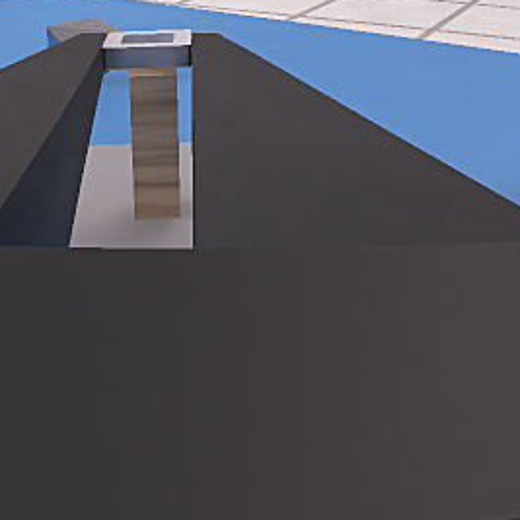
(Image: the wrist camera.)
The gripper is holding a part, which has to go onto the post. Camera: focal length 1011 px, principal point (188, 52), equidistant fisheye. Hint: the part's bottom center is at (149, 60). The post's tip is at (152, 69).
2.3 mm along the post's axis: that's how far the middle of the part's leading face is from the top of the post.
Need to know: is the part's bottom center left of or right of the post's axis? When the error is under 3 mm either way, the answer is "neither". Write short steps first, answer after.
Bottom at (149, 60), post at (152, 69)
Gap along the axis ≈ 2.3 mm
Pushed straight on, it lands at (149, 72)
Its miss has a component of 3.4 px left
Scale that way ≈ 5.44 px/mm
Offset = 3.4 / 5.44 = 0.6 mm
Answer: neither
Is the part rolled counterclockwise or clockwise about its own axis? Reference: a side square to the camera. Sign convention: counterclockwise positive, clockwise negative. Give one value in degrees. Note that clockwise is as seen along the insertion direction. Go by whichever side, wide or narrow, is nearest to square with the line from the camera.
-3
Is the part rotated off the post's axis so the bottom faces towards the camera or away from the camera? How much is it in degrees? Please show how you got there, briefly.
Bottom at (149, 60)
10 mm back along its center line: (146, 6)
If it were straight, that would be at (147, 6)
The difference has a component of 0.5 px away from the camera
At about 1.09 px/mm, that's 0.5 / 1.09 = 0.5 mm
Its back end leans asin(0.5 / 10) = 3° that way, so its bottom points towards the camera
Answer: Towards, 3°
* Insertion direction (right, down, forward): [0.02, 0.97, 0.24]
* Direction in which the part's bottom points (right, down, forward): [0.04, 0.98, 0.20]
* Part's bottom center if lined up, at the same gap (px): (152, 57)
